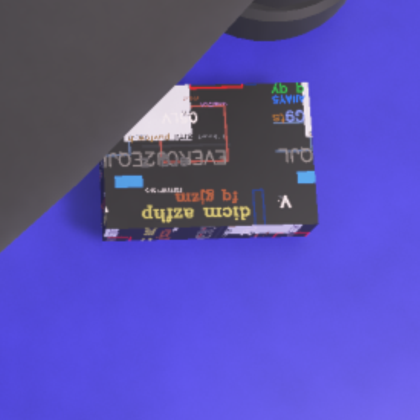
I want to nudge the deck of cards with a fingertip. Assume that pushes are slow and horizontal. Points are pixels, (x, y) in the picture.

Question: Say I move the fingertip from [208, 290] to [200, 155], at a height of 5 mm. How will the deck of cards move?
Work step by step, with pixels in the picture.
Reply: In the picture, it goes mostly up.
The center of mass is at [204, 162].
The push's line passes through the center of mass.
Pushing up, through the center of mass, slides it with almost no turn.
Answer: It slides along with almost no turn.
